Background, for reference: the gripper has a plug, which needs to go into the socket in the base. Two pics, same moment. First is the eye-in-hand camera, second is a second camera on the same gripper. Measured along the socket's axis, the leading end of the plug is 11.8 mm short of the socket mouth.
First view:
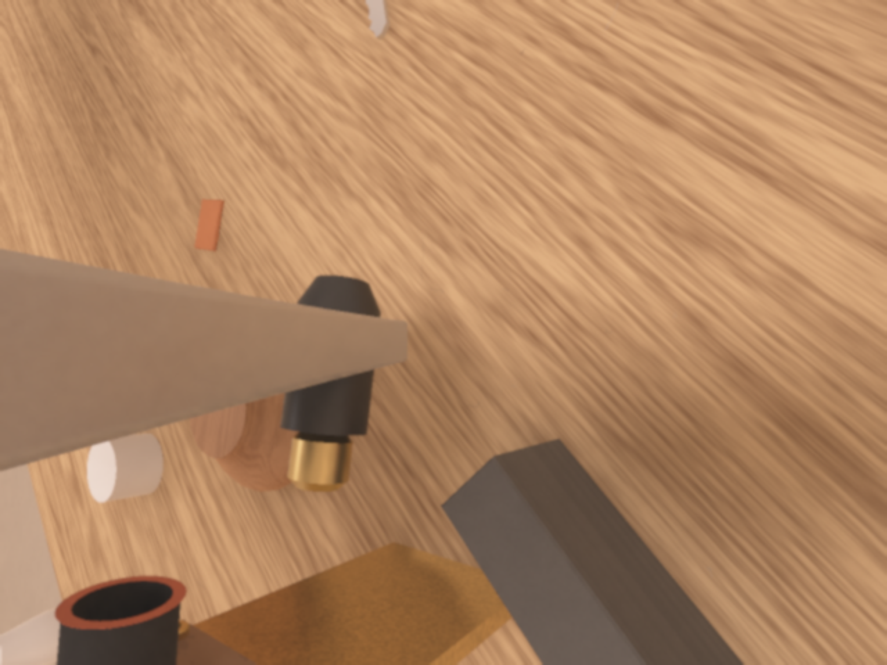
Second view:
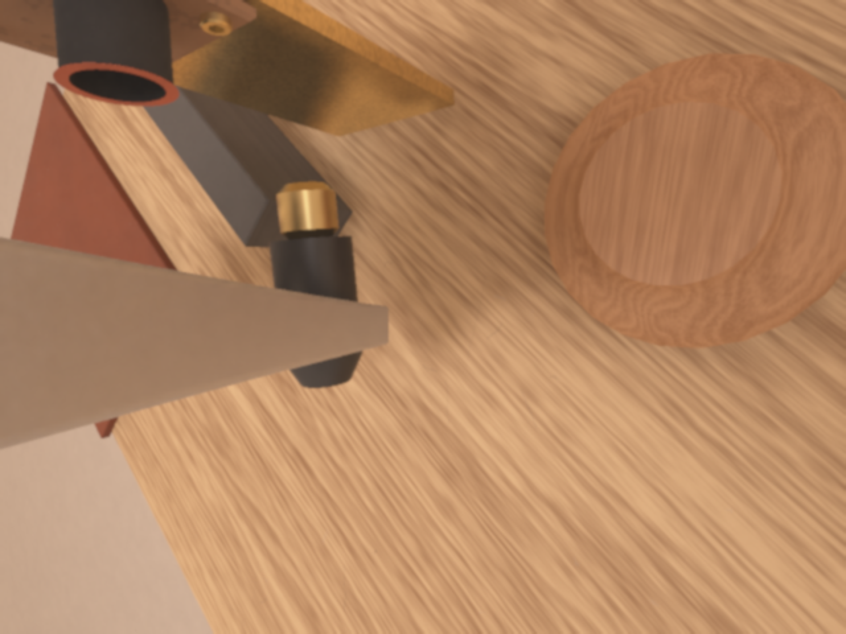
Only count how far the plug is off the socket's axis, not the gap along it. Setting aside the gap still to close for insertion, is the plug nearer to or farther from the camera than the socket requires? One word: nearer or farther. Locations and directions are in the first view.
farther
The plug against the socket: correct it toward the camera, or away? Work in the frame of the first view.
toward the camera
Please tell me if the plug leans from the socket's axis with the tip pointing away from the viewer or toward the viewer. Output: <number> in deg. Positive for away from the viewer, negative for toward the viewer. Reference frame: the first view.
-2
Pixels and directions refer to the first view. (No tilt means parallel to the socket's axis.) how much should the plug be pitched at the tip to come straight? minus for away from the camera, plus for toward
-2°
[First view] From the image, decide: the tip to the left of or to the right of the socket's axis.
right
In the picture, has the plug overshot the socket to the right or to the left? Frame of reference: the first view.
It has overshot to the right.
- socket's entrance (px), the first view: (124,599)
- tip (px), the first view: (317,487)
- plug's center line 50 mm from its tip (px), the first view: (341,290)
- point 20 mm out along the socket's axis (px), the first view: (133,484)
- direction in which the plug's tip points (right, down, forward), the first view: [-0.10, 0.99, -0.12]
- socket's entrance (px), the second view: (119,86)
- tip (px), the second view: (305,184)
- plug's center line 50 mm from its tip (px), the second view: (325,372)
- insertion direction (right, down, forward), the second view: [-0.04, -1.00, -0.06]
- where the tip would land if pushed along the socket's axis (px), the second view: (302,138)
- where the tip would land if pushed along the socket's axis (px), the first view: (314,535)
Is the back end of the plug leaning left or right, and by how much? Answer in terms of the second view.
Right, 4°
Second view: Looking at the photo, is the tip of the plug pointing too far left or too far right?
It's pointing too far left.
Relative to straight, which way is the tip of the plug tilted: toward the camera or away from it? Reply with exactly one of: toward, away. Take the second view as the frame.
toward
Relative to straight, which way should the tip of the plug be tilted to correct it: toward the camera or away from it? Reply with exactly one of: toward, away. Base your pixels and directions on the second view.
away
